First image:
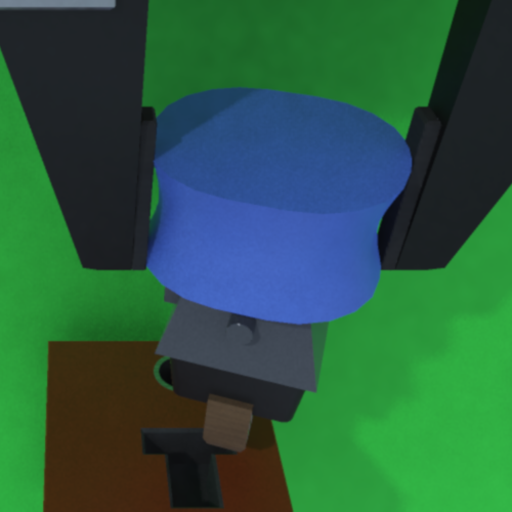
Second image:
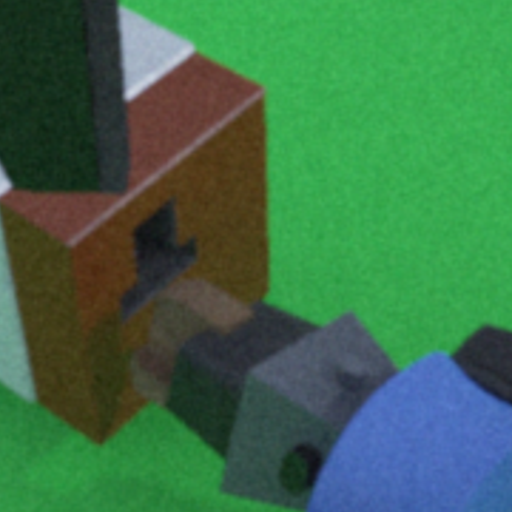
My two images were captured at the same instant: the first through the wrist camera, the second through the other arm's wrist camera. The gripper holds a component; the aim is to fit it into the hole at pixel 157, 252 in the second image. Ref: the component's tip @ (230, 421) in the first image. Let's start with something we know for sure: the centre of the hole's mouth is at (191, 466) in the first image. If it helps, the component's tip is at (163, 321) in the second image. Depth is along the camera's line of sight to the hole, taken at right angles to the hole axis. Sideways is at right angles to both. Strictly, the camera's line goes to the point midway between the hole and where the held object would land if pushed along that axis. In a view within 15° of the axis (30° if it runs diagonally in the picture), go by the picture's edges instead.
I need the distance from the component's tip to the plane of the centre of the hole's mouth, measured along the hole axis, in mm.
8.1 mm
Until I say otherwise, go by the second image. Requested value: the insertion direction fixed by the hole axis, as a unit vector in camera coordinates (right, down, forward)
[-0.77, -0.43, 0.47]
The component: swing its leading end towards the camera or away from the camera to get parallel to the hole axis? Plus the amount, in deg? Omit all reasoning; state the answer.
away, 0.7 deg
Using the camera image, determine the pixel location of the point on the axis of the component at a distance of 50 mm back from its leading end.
(408, 476)
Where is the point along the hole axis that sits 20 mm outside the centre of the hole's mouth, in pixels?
(246, 308)
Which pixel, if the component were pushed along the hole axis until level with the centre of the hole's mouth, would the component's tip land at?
(128, 298)
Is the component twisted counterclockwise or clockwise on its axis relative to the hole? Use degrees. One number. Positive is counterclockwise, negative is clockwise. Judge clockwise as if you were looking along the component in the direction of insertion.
-19.9
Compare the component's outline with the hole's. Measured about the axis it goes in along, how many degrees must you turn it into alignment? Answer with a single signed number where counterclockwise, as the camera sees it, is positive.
+19.9 degrees
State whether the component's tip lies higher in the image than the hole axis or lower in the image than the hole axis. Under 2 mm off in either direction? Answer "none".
lower
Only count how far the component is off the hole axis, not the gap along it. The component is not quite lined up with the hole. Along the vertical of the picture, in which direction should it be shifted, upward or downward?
Upward
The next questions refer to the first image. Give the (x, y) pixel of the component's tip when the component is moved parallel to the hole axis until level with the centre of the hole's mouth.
(225, 446)
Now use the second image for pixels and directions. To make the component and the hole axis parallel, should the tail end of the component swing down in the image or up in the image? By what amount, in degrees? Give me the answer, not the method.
down, 0.5 deg
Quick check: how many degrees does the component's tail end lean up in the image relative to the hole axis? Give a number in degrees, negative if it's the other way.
0.5
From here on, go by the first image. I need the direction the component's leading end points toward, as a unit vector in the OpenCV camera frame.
[0.01, 0.78, 0.63]
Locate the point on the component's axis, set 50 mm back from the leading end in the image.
(263, 221)
